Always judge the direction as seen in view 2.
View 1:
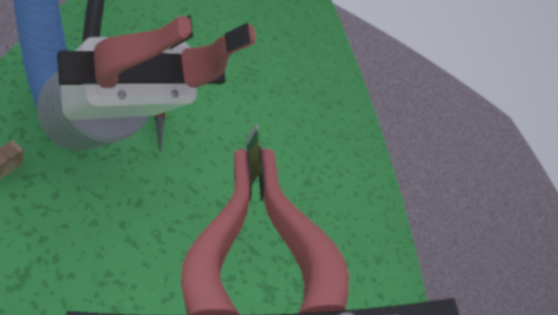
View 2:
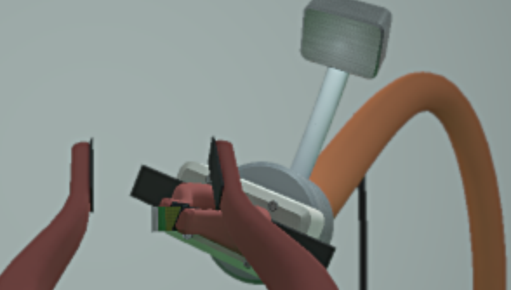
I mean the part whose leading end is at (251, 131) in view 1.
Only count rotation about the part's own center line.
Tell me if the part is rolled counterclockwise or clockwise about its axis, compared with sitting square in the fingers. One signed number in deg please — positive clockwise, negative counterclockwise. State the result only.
-24
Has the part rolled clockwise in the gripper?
no
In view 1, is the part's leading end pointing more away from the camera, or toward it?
away
